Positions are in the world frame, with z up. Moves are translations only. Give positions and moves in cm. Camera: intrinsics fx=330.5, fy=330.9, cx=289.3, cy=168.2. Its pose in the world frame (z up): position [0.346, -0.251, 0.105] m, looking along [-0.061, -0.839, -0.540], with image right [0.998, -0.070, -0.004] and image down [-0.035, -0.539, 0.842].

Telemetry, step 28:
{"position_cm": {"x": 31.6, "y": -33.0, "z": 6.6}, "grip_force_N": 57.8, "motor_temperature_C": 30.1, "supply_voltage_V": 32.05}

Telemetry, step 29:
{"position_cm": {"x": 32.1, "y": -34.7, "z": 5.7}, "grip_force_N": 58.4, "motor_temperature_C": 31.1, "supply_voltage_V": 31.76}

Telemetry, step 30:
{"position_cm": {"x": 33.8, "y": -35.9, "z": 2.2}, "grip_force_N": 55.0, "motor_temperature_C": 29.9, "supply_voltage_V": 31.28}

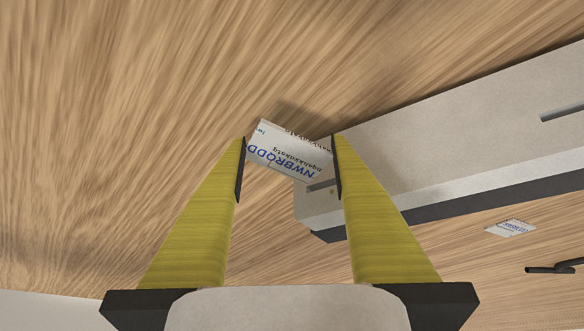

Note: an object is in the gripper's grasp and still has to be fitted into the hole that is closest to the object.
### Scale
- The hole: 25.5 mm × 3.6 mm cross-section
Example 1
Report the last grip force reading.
55.0 N

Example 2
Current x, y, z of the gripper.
{"x": 33.8, "y": -35.9, "z": 2.2}

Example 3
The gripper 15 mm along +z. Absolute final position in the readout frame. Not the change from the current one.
{"x": 33.8, "y": -35.9, "z": 3.7}
